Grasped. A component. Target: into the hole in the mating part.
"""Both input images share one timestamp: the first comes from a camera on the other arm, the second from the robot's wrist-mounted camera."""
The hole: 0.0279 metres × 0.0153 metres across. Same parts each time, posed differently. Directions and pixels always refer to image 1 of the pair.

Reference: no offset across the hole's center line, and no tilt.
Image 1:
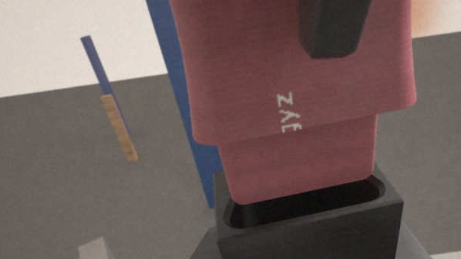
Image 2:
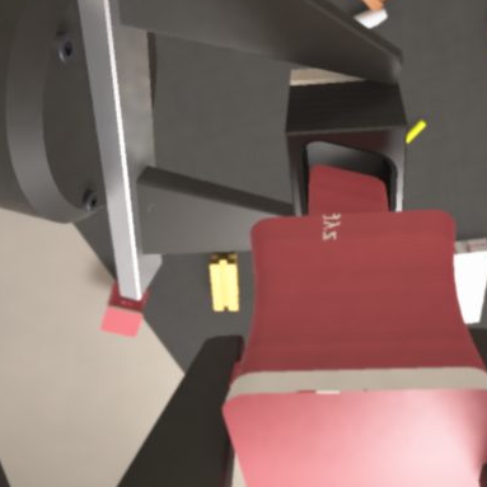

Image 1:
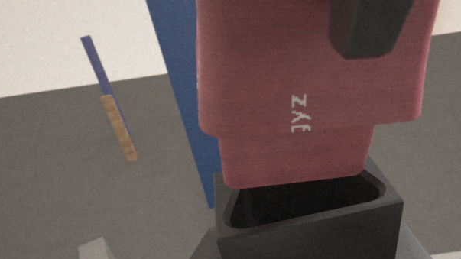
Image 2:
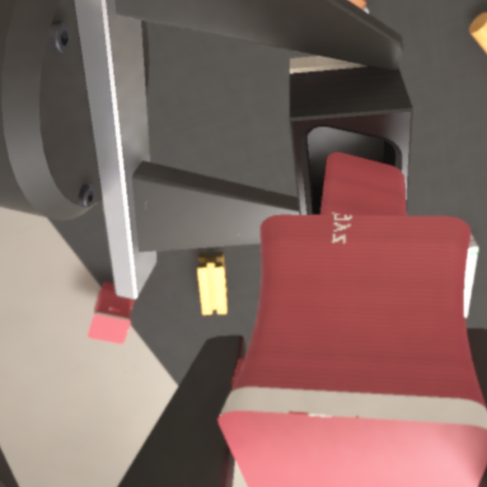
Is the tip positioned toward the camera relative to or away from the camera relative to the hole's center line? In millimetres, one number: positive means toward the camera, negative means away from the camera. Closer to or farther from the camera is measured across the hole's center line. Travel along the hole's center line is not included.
-1.8

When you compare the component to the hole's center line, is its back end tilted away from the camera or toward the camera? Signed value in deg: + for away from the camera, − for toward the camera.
-6

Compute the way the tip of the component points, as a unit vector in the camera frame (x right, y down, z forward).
[-0.03, 0.71, 0.71]

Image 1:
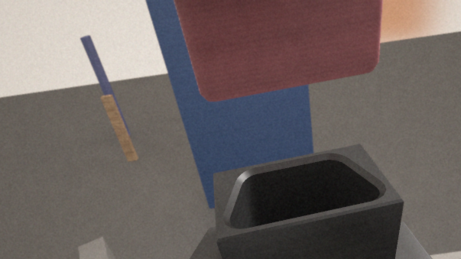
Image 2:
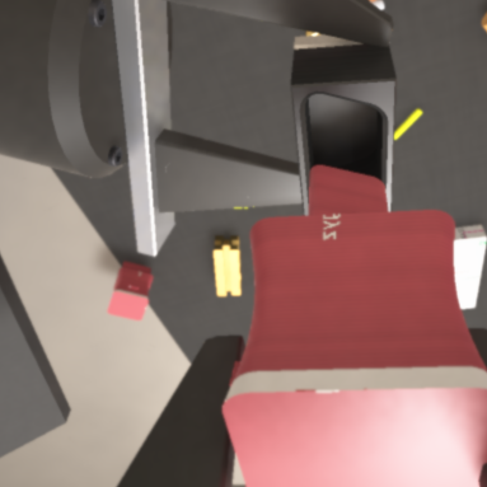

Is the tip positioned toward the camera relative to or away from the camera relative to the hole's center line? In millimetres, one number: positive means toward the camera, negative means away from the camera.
+0.1

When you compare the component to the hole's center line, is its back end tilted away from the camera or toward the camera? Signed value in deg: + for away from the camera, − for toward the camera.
0

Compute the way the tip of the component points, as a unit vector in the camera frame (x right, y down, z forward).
[0.11, 0.77, 0.63]

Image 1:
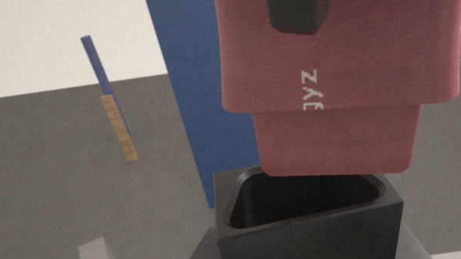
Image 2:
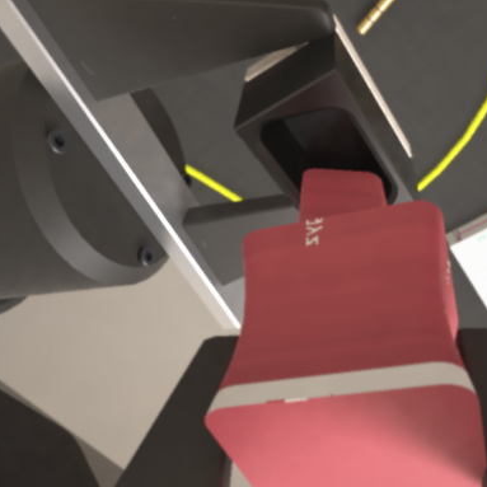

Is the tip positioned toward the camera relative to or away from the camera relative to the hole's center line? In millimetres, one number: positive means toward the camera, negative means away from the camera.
-1.7

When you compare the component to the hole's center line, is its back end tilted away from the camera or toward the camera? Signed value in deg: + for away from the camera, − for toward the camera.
-2

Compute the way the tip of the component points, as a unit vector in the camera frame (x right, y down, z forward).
[0.10, 0.75, 0.65]
